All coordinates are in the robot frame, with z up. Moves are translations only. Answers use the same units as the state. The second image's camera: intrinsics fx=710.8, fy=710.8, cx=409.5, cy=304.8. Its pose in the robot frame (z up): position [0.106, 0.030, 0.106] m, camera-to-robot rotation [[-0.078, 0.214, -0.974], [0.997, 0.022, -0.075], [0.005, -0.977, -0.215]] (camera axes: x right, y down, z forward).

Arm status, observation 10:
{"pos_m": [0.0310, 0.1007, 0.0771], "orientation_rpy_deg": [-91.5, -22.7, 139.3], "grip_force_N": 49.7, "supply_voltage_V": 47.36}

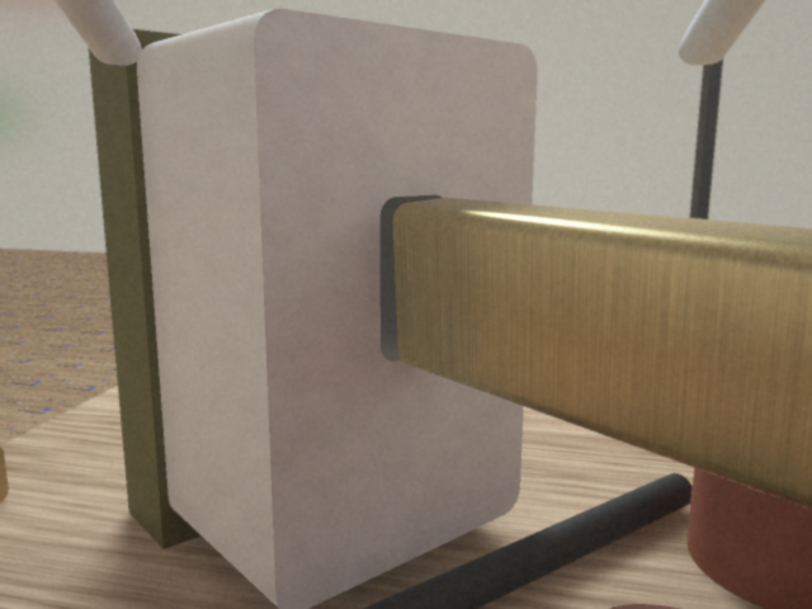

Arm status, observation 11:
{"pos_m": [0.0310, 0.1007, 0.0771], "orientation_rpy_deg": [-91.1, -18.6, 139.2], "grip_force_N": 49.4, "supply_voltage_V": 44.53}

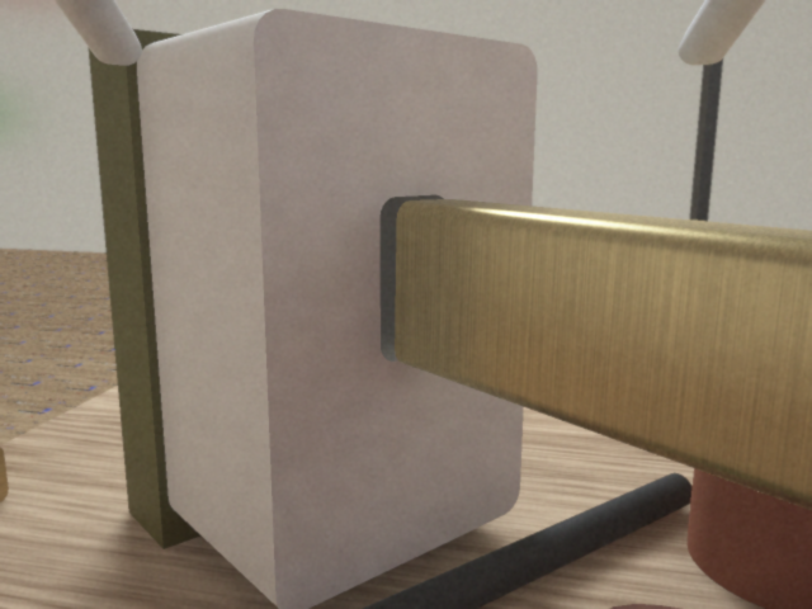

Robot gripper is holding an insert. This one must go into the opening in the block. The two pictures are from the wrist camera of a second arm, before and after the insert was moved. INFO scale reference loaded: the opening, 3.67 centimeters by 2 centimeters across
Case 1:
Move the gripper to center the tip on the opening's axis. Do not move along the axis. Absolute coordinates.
[0.0311, 0.1006, 0.0772]
